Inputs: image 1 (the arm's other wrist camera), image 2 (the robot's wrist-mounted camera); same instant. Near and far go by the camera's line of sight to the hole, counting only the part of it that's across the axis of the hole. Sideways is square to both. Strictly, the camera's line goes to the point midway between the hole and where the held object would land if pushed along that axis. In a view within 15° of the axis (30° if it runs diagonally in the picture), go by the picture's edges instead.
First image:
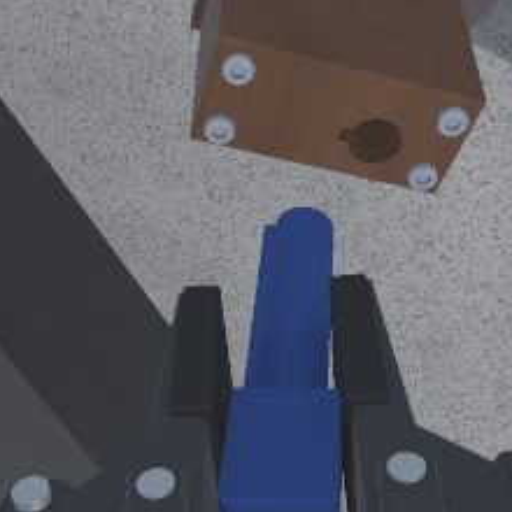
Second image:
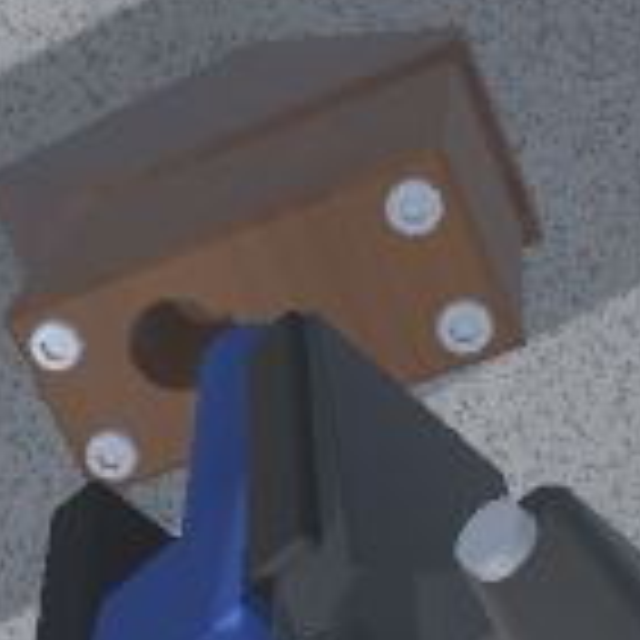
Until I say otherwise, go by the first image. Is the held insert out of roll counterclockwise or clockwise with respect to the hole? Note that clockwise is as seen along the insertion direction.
counterclockwise
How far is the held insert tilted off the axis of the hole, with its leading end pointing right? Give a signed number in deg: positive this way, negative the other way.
3.6
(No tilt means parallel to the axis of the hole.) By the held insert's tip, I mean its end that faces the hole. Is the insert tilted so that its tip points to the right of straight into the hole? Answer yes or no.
yes
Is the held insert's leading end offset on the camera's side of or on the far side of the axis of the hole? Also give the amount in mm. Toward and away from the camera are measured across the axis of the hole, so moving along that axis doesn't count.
camera's side, 4 mm
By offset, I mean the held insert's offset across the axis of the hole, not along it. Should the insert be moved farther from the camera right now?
Yes
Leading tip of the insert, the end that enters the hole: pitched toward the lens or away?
Away
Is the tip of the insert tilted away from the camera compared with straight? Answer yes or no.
yes
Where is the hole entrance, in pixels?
(374,141)
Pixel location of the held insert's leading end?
(304,228)
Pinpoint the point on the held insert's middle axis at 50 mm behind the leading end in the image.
(288,430)
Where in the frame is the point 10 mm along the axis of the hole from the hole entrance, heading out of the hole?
(378,171)
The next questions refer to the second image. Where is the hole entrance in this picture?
(177,345)
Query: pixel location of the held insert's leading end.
(256,371)
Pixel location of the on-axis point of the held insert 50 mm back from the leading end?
(245,616)
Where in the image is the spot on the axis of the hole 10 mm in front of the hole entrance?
(162,375)
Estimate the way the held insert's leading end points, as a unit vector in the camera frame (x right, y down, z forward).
[0.03, -0.41, 0.91]
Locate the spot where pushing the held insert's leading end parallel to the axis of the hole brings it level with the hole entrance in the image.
(288,282)
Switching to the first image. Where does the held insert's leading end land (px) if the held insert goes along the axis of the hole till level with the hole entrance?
(301,133)
